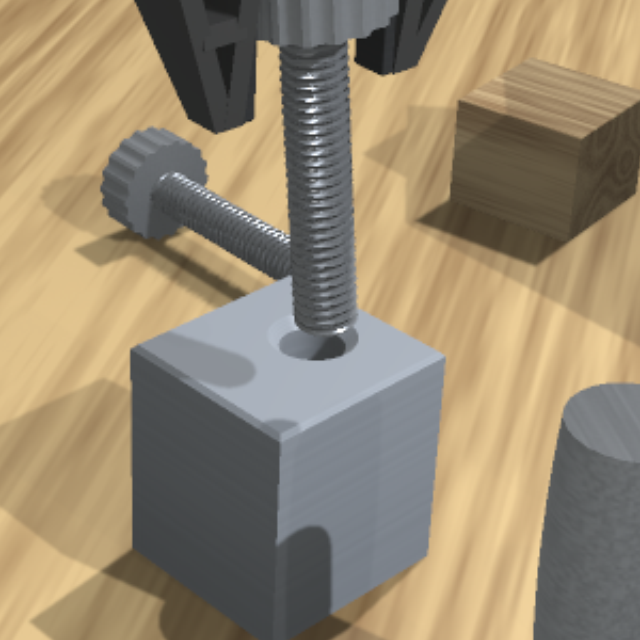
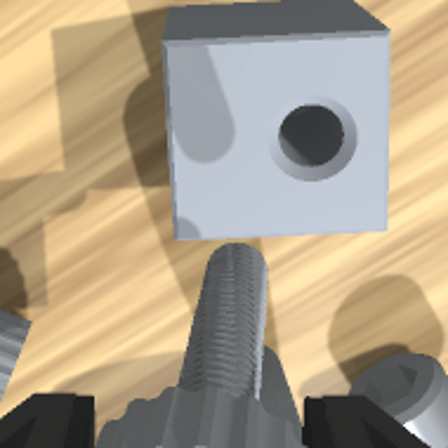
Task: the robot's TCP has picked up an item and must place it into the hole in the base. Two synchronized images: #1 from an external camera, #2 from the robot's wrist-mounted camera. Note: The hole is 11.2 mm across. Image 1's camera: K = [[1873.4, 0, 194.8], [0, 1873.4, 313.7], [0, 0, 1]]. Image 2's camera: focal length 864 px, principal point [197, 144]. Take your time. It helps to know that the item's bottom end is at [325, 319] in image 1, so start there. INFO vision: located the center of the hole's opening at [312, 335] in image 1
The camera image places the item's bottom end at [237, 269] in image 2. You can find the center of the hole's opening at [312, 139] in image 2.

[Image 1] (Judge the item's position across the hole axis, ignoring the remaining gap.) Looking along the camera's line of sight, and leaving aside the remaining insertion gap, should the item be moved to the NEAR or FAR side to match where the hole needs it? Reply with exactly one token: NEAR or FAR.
FAR

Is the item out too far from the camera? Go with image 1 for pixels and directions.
No

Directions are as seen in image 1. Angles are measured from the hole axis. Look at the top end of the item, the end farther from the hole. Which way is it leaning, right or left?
Left

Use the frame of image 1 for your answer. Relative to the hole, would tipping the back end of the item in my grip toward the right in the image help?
Yes
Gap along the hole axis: 16.1 mm
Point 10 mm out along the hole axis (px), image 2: [320, 157]
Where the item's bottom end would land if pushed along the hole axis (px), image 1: [321, 407]
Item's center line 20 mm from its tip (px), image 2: [227, 332]
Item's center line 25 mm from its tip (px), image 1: [319, 178]

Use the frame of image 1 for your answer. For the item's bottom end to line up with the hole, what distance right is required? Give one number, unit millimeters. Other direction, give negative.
-1.9

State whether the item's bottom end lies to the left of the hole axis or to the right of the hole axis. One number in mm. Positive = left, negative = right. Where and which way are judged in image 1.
-1.9
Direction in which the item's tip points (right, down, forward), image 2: [0.11, -0.29, 0.95]

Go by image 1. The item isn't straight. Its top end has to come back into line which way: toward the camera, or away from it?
away

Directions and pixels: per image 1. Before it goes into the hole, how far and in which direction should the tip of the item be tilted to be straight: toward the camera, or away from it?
4° toward the camera
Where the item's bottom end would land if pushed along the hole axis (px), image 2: [233, 230]
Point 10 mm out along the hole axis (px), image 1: [315, 284]

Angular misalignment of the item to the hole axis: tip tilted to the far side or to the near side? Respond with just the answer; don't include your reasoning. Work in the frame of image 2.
Far side

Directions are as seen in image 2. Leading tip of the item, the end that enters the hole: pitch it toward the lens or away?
Toward the lens

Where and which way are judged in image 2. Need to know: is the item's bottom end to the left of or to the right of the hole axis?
Left

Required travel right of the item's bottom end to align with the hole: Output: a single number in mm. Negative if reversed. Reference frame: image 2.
16.7

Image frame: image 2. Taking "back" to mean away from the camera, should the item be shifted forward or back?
forward
